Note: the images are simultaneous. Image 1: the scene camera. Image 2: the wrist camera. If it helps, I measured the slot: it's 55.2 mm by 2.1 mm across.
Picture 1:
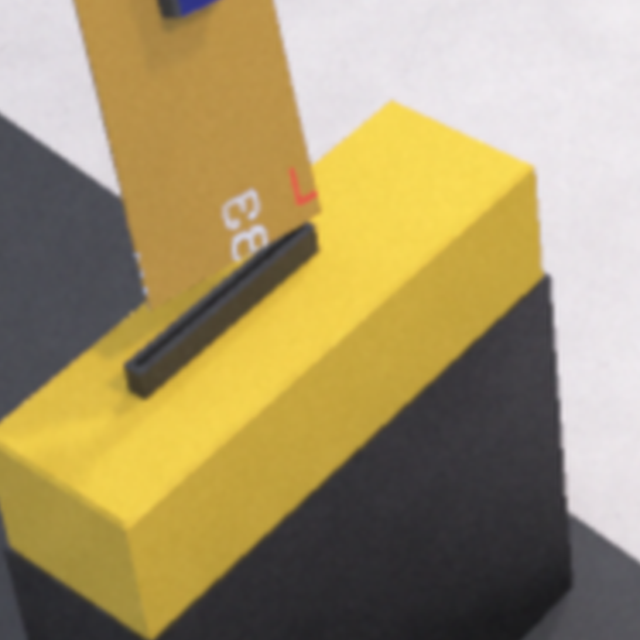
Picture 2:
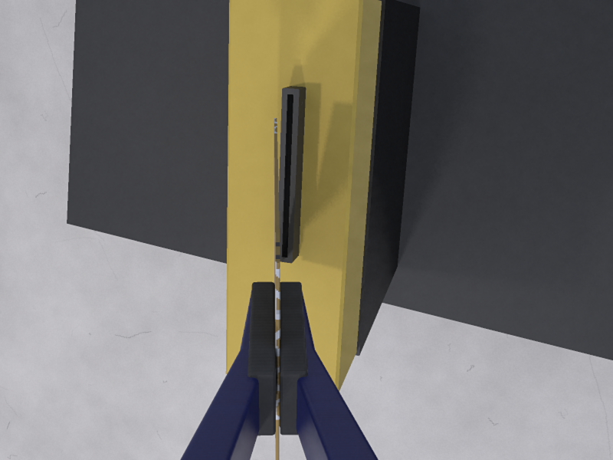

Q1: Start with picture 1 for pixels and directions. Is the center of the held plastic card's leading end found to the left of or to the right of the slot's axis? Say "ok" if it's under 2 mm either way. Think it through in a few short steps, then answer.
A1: Tip at [237, 260], slot at [221, 293]
Gap along the axis ≈ 7.3 mm
Pushed straight in, it lands at [241, 284]
Its miss has a component of 21.6 px to the right
Scale that way ≈ 4.46 px/mm
Offset = 21.6 / 4.46 = 4.8 mm
Answer: Right
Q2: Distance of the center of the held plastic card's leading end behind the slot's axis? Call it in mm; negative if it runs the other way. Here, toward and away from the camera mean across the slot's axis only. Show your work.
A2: Picture 1: tip at [237, 260], slot at [221, 293]
Picture 2: tip at [275, 197], slot at [287, 178]
Let g be the gap along the axis, d the offset away from picture 1's camera, and s the offset to the right in picture 1
s ≈ 4.8 mm
In picture 1 it looks 6.7 mm out along the axis: 0.73 g + 0.68 d = 6.7
In picture 2 it looks 2.8 mm across the axis (down is positive): 0.98 d + 0.18 s = 2.8
Solving: g = 7.3 mm, d = 2.0 mm
Answer: 2.0
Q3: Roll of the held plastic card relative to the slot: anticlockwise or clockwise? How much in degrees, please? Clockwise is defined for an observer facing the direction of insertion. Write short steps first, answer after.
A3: Across its tip, its midline runs from [155, 307] to [316, 215]
Matched to the slot, that would run from [155, 307] to [316, 215]
So it's rolled about 0°
Answer: 0°
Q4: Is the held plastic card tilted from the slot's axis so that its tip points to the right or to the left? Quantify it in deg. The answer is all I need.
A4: 3° right
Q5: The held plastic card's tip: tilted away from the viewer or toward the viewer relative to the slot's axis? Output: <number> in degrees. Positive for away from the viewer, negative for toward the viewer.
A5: -21
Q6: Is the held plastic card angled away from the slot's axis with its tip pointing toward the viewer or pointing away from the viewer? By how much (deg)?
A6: 21° toward
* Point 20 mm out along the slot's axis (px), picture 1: [210, 227]
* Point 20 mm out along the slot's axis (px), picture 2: [268, 192]
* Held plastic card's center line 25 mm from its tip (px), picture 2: [275, 234]
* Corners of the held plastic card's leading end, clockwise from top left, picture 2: [274, 122], [277, 122], [276, 265], [274, 265]
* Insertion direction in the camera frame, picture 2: [0.26, -0.27, 0.93]
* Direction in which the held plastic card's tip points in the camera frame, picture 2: [-0.05, -0.47, 0.88]
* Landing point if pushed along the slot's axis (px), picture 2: [282, 192]
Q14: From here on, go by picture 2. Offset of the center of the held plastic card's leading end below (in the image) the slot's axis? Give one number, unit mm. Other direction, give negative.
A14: 4.9
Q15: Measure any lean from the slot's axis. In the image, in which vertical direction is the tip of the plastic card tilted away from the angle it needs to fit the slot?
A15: Up
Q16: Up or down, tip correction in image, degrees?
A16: Down 12°
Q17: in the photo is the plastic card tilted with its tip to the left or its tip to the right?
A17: left
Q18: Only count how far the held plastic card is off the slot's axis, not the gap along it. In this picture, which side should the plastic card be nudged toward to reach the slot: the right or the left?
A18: It should be nudged toward the right.
